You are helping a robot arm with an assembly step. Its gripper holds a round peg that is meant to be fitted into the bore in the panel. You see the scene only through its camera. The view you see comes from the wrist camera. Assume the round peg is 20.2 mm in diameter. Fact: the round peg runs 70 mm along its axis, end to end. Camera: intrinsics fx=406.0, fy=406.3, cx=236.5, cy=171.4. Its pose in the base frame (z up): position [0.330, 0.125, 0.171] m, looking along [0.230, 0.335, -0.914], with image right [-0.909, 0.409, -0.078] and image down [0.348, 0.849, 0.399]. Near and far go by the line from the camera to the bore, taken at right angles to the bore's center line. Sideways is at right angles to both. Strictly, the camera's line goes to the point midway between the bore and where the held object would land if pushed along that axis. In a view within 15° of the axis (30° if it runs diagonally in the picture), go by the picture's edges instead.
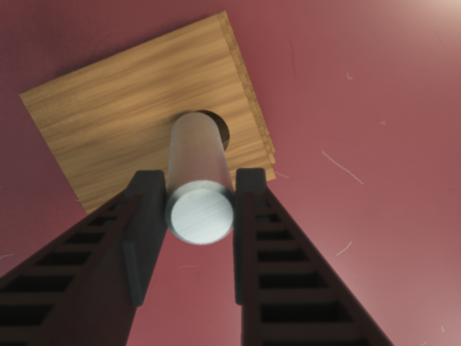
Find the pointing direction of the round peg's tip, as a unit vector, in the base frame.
[0.18, -0.09, -0.98]
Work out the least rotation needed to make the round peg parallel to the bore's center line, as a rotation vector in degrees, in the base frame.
[5, 10, 0]
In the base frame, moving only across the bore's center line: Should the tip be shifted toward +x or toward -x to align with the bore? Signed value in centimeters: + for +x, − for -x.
-0.17
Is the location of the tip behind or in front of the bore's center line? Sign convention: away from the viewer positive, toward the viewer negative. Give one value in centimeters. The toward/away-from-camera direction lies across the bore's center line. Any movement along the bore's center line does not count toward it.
-0.06
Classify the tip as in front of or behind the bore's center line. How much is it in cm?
0.06 cm in front
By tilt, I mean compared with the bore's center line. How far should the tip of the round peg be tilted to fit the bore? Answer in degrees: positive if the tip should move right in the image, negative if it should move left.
+10°
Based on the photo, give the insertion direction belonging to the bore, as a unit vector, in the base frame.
[0.00, 0.00, -1.00]
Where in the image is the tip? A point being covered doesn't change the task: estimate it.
[195, 134]
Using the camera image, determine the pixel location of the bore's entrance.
[203, 135]
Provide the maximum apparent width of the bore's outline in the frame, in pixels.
53
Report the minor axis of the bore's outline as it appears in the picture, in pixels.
49
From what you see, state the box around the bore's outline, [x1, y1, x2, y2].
[177, 109, 229, 160]
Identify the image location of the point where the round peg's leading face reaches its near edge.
[203, 117]
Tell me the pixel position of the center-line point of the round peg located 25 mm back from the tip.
[197, 155]
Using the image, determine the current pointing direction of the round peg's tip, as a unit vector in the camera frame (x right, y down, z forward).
[-0.12, -0.40, 0.91]
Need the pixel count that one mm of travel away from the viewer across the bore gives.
2.1
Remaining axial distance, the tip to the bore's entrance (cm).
0.46 cm
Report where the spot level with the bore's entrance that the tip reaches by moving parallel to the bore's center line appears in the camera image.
[197, 130]
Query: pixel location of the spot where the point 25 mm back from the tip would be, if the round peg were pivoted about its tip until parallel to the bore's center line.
[183, 155]
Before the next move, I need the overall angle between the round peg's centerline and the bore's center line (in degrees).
11
